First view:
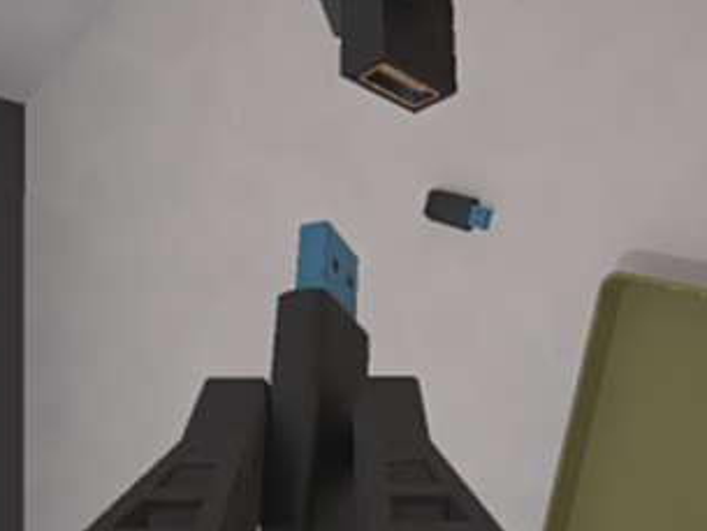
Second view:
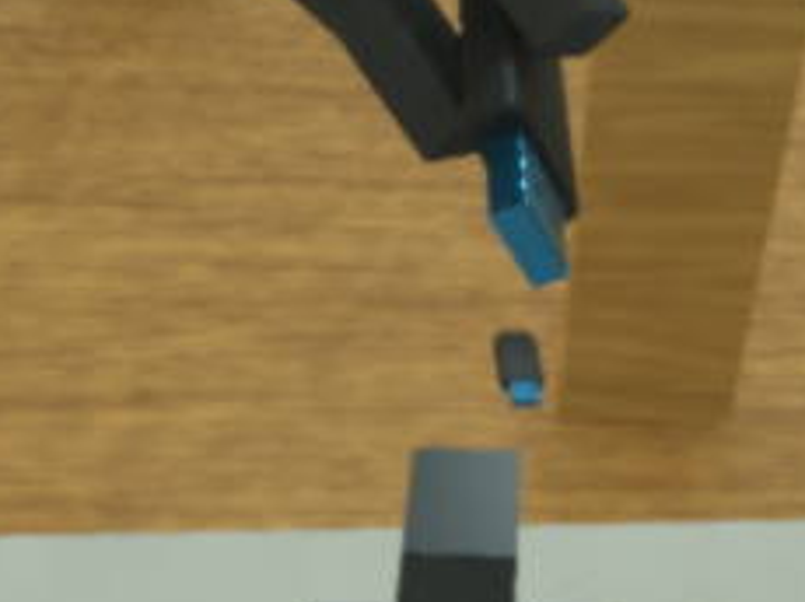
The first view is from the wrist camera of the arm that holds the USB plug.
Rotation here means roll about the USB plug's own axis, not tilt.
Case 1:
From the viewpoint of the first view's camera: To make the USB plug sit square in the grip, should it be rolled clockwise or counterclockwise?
Clockwise
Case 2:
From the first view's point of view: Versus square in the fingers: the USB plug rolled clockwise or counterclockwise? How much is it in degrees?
22 degrees counterclockwise
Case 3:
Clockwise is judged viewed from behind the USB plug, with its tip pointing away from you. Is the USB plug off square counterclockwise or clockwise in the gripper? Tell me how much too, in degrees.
22 degrees counterclockwise
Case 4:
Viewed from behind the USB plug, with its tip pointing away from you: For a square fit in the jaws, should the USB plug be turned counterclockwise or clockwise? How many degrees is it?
22 degrees clockwise
